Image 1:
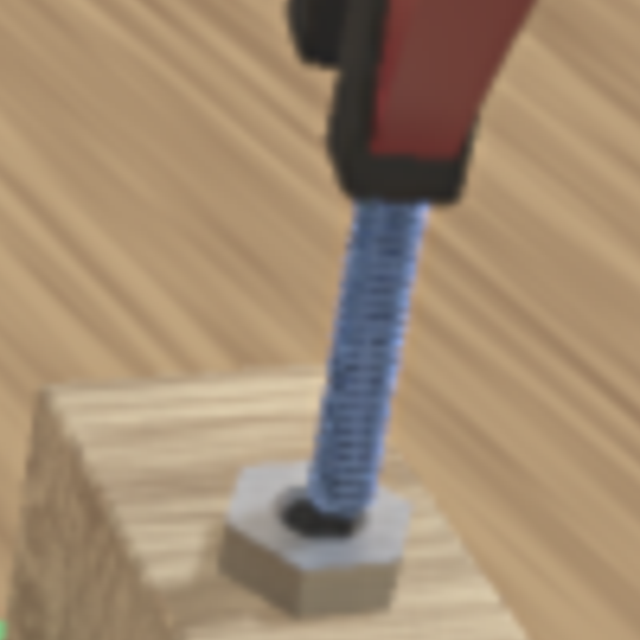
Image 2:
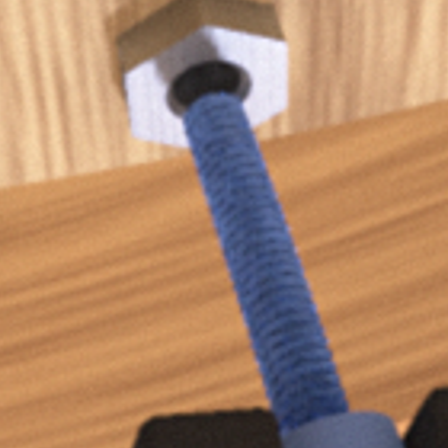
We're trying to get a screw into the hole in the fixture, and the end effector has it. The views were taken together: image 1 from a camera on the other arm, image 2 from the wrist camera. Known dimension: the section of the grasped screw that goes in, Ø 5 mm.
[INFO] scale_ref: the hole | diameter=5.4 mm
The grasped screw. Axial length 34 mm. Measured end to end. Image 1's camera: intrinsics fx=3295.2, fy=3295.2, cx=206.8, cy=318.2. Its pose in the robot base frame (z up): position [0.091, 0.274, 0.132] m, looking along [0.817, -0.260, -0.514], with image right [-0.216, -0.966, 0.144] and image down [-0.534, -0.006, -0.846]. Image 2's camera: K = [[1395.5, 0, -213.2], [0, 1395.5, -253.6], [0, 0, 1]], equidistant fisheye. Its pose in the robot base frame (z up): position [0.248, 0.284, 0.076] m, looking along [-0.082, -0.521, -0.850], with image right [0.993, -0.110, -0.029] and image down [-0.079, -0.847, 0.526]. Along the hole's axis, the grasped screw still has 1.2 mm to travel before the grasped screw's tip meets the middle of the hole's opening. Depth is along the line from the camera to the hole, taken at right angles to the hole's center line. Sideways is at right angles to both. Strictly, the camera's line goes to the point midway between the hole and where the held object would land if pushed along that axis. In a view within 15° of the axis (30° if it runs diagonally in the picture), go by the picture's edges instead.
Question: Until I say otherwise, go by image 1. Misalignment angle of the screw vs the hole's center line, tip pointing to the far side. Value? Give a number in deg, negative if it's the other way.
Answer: -3.1
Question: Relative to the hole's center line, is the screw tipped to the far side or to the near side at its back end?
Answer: Far side
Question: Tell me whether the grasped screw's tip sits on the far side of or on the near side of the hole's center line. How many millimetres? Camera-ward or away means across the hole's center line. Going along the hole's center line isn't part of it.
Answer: Far side, 0.6 mm
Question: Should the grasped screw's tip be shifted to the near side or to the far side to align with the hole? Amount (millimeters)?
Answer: Near side, 0.6 mm
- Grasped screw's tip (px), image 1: x=339, y=497
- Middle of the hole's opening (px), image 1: x=319, y=513
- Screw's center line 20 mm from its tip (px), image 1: x=383, y=242
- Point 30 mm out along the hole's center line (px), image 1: x=394, y=136
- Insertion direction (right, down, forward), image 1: [-0.14, 0.85, 0.51]
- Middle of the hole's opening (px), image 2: x=208, y=91
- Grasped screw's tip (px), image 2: x=212, y=114
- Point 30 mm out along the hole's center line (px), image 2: x=294, y=433
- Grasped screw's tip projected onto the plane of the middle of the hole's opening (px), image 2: x=209, y=103
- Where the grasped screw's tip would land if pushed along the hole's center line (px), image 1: x=336, y=511
